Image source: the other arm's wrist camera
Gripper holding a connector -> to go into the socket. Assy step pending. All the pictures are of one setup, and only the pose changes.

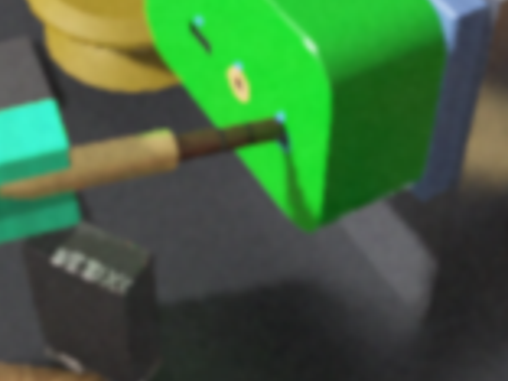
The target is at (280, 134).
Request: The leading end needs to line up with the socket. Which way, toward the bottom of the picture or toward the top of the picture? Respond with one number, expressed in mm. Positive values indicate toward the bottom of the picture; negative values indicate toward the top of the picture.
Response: 1.5
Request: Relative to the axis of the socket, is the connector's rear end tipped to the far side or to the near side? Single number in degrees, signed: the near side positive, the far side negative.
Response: 8
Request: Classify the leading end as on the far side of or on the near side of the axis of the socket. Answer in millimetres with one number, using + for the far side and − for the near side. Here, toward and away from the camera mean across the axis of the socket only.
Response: -2.3
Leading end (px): (278, 128)
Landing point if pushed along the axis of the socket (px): (281, 127)

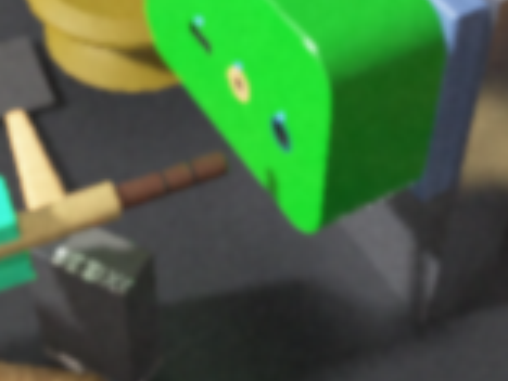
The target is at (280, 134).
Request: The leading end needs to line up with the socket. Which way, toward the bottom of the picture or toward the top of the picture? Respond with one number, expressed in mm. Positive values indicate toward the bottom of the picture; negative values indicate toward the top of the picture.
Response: -1.0
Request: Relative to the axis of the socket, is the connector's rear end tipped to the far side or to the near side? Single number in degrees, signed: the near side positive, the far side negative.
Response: -6
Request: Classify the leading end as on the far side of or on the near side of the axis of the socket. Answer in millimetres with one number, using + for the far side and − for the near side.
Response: 12.2
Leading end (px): (226, 162)
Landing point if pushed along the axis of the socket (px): (265, 144)

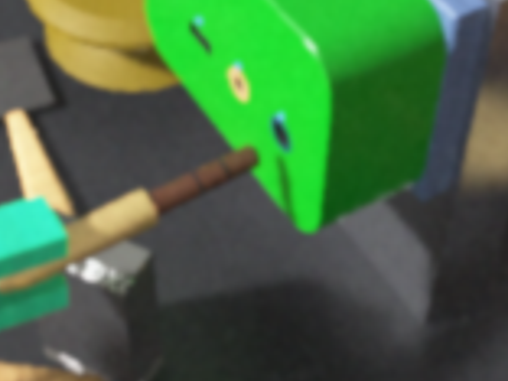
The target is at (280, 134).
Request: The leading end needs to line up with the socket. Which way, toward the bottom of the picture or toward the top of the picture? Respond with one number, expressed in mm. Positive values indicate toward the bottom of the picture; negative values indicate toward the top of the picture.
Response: -2.1
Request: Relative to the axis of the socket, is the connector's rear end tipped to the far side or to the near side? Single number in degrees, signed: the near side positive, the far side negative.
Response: -5
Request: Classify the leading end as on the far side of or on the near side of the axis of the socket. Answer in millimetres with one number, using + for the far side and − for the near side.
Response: 4.4
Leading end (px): (256, 153)
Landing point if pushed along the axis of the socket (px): (278, 144)

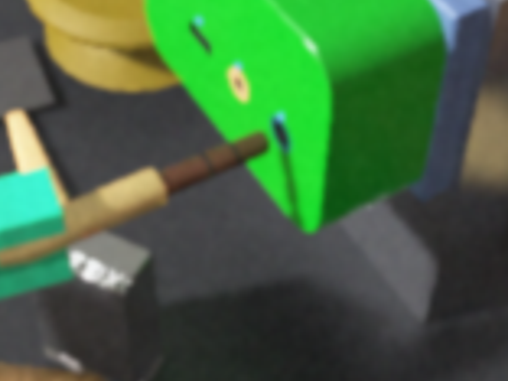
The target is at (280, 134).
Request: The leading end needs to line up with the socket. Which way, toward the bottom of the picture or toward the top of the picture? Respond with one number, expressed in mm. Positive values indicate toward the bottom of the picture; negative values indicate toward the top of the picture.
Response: 0.0
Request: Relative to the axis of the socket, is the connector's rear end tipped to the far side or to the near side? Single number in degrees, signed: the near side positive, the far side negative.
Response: 0
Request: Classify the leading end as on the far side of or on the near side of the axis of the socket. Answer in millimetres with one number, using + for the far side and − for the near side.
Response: 0.0
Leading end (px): (266, 140)
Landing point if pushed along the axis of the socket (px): (280, 134)

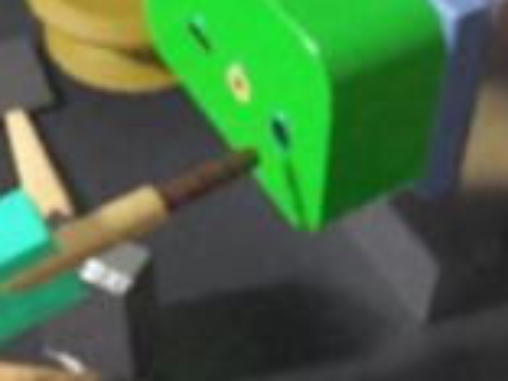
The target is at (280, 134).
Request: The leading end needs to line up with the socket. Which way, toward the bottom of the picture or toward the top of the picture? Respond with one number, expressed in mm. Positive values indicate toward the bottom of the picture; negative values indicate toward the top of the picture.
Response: -2.2
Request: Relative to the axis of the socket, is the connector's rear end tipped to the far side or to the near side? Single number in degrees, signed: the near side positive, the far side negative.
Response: 8
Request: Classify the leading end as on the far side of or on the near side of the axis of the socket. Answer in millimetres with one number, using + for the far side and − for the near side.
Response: 0.6
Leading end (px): (255, 154)
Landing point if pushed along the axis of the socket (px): (283, 142)

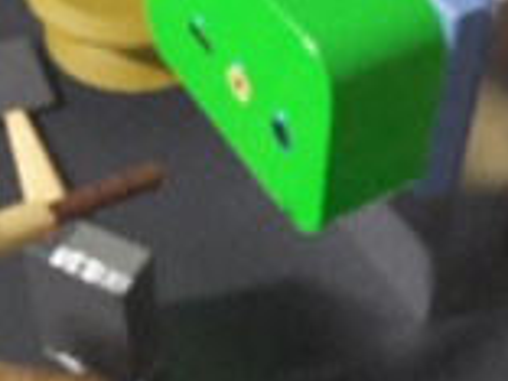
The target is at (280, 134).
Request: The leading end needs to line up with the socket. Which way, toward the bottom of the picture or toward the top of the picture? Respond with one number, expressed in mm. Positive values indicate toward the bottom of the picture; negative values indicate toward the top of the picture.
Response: 2.8
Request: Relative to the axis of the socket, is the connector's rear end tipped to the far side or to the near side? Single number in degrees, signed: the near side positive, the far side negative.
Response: 3
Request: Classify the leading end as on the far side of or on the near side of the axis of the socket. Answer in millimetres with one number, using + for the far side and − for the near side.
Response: 3.3
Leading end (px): (160, 172)
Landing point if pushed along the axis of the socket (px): (271, 125)

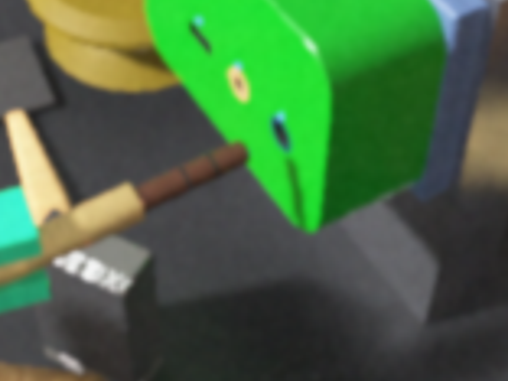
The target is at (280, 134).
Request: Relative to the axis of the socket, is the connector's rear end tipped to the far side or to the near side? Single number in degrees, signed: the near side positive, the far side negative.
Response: -3
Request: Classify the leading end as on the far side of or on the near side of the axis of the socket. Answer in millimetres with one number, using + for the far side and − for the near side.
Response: -3.1
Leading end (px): (246, 150)
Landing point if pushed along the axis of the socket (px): (285, 133)

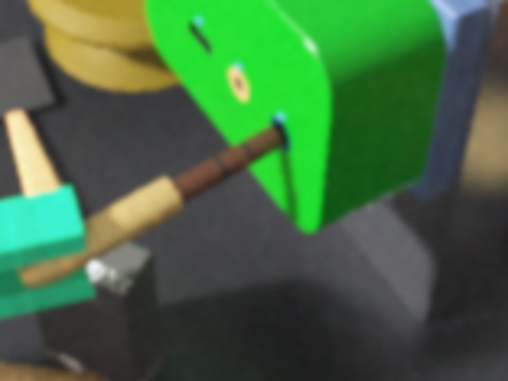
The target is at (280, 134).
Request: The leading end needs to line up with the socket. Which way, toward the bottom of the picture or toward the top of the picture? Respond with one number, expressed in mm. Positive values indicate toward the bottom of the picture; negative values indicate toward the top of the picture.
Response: 0.0
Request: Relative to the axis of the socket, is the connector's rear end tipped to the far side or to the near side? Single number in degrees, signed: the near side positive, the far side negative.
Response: -8
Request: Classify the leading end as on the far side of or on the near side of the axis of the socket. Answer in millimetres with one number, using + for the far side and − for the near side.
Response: -0.1
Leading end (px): (279, 134)
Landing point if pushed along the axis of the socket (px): (281, 133)
